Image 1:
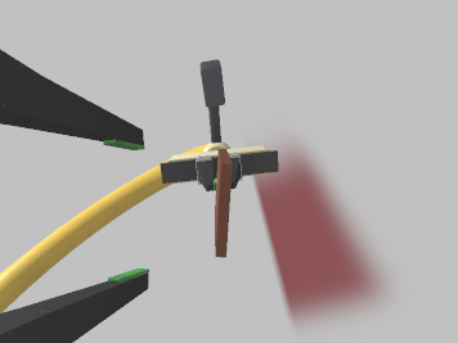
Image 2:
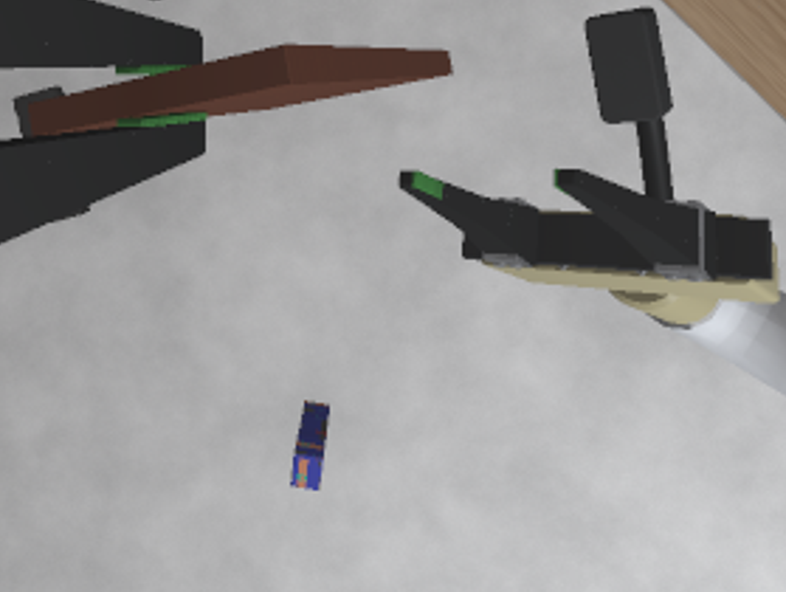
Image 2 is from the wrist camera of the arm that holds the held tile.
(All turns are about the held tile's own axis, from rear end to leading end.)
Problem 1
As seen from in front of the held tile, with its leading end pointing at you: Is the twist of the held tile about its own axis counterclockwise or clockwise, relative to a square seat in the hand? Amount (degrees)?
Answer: clockwise, 9°
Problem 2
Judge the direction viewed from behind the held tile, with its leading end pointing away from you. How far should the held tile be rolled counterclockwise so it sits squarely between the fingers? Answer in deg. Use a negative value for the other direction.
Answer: -9
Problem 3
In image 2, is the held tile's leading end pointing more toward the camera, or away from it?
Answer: away
